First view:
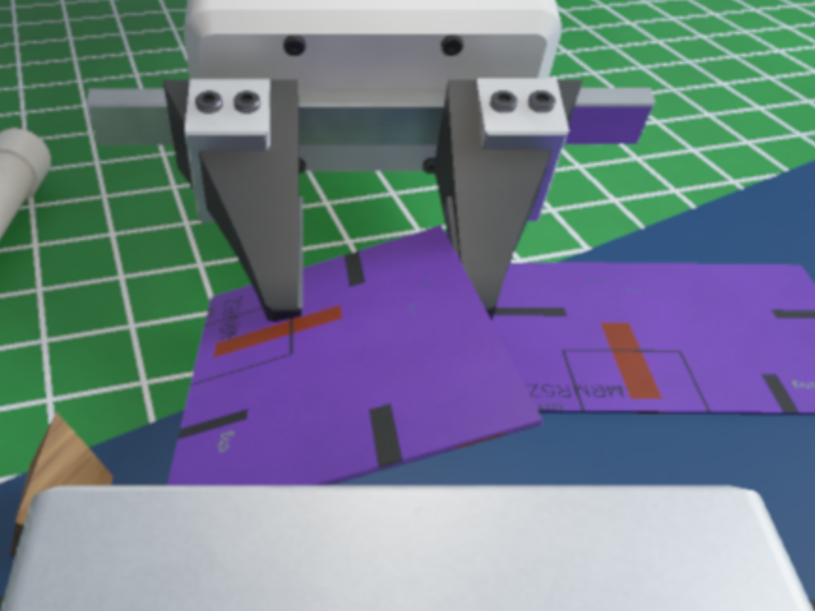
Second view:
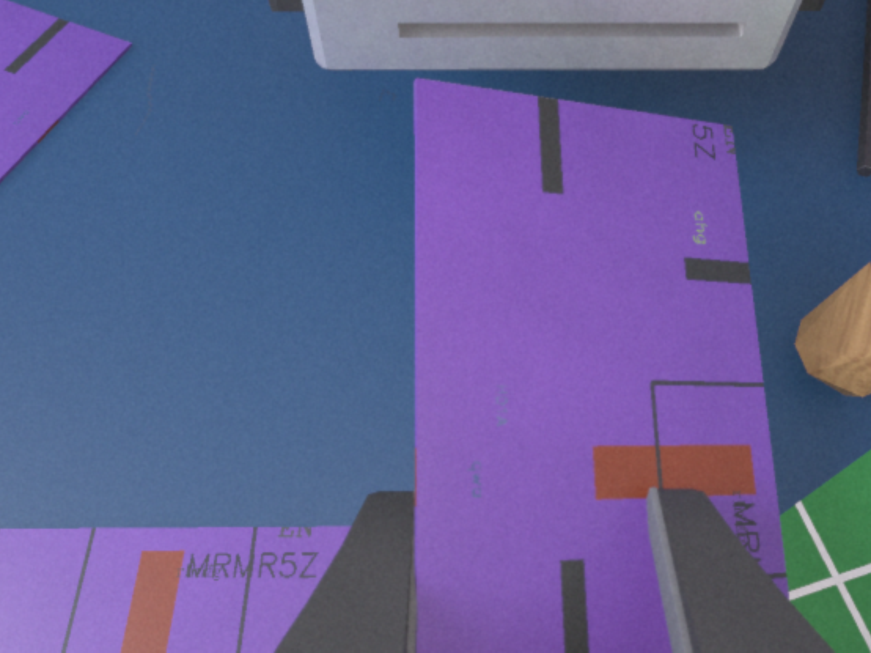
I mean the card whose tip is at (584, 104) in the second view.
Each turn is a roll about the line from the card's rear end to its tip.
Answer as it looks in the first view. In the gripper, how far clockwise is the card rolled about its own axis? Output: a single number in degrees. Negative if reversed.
-18
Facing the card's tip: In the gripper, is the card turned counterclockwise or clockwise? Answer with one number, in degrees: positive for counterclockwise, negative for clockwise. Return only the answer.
18
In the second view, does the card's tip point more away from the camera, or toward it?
Away
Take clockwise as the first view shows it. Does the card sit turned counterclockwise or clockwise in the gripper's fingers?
Counterclockwise
